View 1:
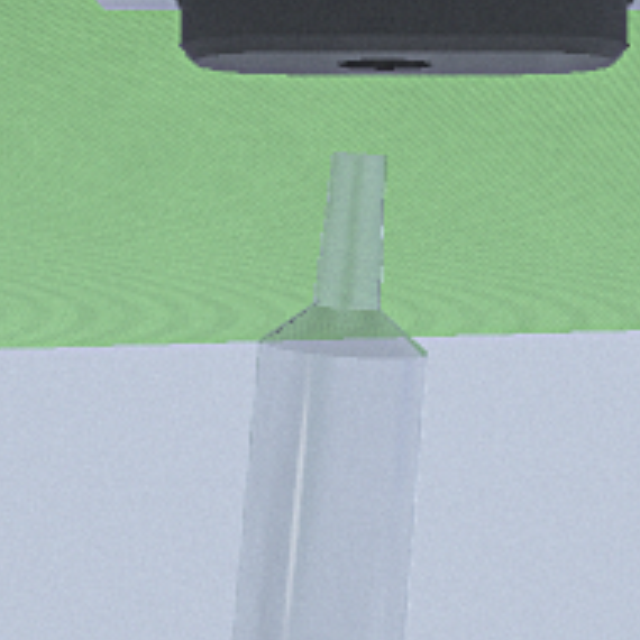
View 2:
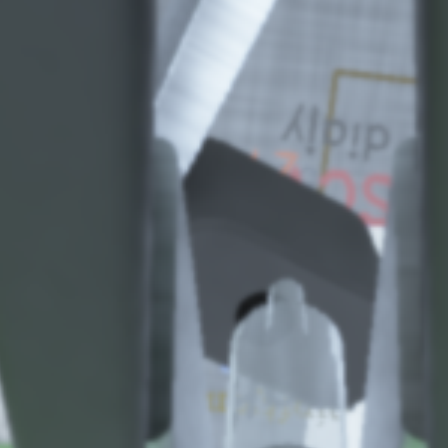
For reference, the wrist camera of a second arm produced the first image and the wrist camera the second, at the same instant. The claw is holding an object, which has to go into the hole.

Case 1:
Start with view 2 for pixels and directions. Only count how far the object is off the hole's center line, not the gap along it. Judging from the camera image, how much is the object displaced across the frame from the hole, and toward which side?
3.4 mm toward the right
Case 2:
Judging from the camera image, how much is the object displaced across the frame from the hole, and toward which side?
3.4 mm toward the right
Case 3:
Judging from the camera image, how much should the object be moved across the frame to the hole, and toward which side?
3.4 mm toward the left
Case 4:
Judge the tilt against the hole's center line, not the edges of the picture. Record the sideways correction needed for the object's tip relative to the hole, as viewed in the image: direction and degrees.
Left, 6°
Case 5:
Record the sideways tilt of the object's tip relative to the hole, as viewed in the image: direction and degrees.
Right, 6°
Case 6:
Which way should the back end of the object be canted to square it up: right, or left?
It should be canted right.
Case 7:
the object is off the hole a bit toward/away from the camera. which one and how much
toward, 6.6 mm
